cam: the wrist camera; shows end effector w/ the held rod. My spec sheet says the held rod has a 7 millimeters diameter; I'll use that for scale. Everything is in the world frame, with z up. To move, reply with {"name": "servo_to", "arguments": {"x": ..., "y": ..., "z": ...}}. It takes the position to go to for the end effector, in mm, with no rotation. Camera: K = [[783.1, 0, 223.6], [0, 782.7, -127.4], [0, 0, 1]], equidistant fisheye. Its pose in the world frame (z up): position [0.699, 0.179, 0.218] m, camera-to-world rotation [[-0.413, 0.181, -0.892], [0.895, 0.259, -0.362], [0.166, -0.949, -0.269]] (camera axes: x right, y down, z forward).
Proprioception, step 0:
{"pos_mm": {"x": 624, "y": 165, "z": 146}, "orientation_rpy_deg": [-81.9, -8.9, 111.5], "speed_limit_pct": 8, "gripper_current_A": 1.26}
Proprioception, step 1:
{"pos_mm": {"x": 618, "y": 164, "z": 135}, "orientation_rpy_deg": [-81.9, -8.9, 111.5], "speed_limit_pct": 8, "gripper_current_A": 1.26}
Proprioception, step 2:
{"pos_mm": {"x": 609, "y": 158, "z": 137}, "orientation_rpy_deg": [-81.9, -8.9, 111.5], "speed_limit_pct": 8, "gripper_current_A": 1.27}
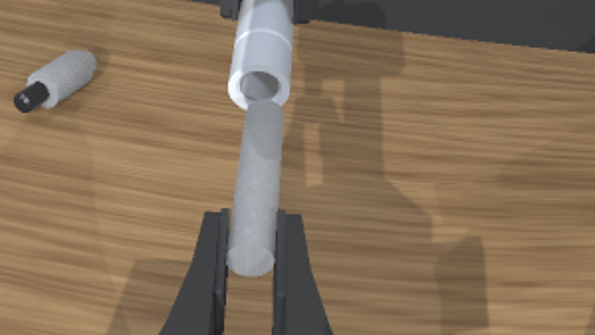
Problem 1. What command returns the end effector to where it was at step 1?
{"name": "servo_to", "arguments": {"x": 618, "y": 164, "z": 135}}

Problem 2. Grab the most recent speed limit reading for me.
8%

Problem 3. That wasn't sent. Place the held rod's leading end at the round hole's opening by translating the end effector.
{"name": "servo_to", "arguments": {"x": 604, "y": 154, "z": 138}}
